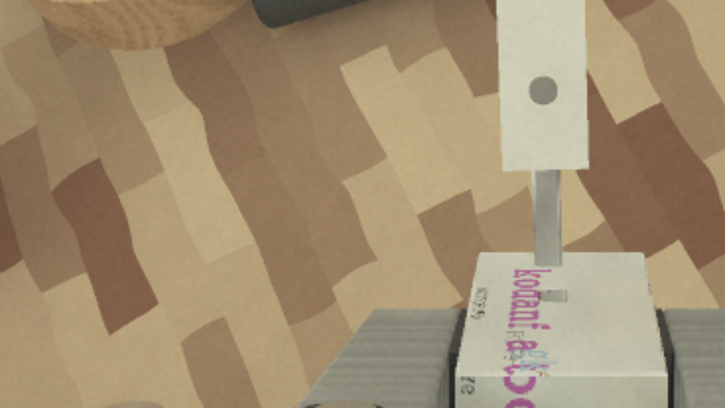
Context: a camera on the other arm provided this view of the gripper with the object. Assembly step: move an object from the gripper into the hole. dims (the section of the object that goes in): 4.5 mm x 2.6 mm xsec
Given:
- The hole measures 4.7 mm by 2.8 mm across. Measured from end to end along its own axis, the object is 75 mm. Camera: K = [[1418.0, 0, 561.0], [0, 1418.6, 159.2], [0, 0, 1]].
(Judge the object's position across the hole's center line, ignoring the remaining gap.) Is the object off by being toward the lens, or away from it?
Toward the lens, 10.6 mm.

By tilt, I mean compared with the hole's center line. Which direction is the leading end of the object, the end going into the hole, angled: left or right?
right
